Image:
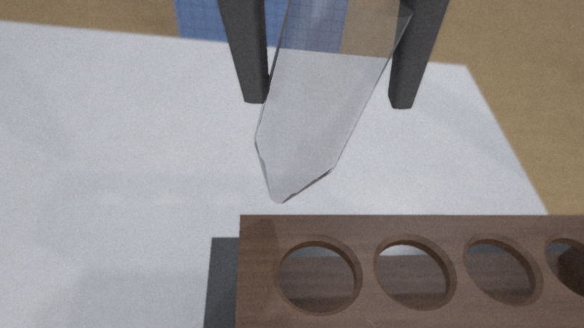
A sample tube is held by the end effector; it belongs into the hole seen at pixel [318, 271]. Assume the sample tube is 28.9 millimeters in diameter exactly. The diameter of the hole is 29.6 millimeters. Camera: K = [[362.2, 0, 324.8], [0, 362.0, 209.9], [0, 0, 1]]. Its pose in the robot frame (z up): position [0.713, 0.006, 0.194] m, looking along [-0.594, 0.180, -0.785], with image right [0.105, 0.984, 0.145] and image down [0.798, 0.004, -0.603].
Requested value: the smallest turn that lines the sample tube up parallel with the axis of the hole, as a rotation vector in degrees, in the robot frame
[11, 1, 0]

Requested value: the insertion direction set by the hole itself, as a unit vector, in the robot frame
[0.00, 0.00, -1.00]

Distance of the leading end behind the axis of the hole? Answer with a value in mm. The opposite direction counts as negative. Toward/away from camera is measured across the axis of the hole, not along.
24.5

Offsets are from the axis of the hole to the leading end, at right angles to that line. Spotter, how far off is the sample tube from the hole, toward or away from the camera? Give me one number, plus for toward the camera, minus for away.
-24.5 mm

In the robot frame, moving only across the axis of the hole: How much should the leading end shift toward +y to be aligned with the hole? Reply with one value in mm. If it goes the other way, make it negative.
14.2

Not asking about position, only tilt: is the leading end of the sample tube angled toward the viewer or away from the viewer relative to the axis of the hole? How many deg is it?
3° toward

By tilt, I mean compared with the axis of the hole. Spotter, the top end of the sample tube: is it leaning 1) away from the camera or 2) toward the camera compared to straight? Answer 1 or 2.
1

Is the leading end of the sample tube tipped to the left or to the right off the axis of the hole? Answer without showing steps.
left

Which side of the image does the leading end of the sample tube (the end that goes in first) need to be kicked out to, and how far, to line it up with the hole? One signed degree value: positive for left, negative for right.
-11°
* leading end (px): (278, 196)
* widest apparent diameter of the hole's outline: 80 px
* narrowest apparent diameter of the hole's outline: 71 px
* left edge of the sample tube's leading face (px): (269, 193)
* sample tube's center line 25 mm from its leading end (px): (296, 149)
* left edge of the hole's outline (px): (278, 266)
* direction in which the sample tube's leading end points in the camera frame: [-0.33, 0.61, 0.72]

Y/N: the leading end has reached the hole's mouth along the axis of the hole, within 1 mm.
no
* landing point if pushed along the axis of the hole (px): (277, 211)
